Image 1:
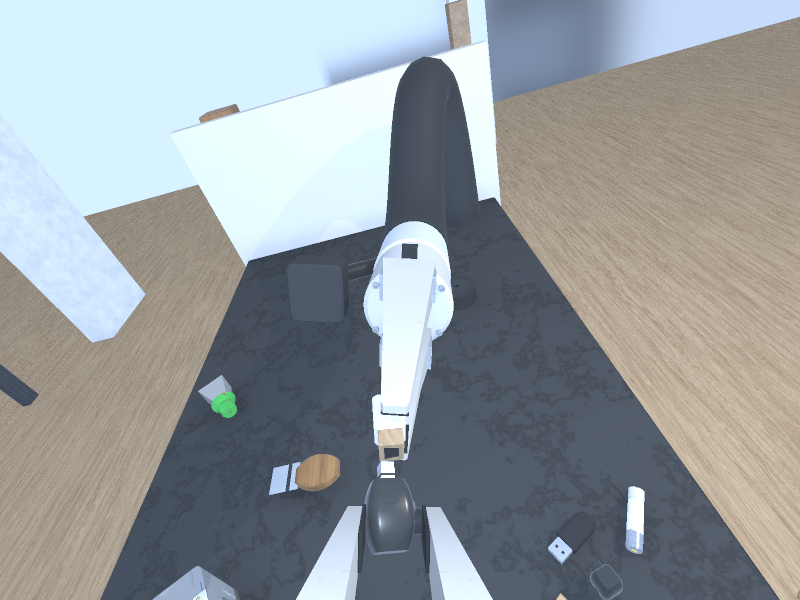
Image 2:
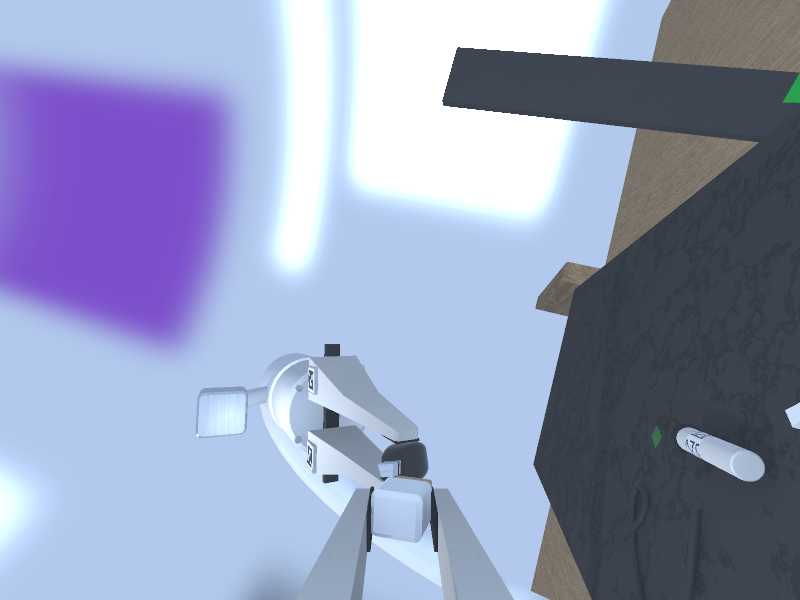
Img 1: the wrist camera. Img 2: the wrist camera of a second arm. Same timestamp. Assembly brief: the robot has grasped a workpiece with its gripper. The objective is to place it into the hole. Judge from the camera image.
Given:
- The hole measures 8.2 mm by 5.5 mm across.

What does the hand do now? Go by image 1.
Swing the workpiece's back end 14 degrees to the near side, pivoting on its tip. Roll it 11 degrees counterclockwise, as seen from its back end. Move the workpiece 2.7 mm right and 13.9 mm to the far side. Then guide it straight in.
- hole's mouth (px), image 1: (391,452)
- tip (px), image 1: (385,463)
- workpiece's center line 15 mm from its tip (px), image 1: (388,510)
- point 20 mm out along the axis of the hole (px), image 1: (396,505)
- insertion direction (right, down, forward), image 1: [-0.10, -0.64, 0.76]
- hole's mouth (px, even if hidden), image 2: (413,492)
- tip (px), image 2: (386,470)
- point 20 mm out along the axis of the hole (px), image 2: (425,477)
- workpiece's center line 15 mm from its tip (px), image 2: (404,462)
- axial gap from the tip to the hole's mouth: 11.2 mm
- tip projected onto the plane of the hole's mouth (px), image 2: (376,478)
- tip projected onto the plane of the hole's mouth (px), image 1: (383,435)
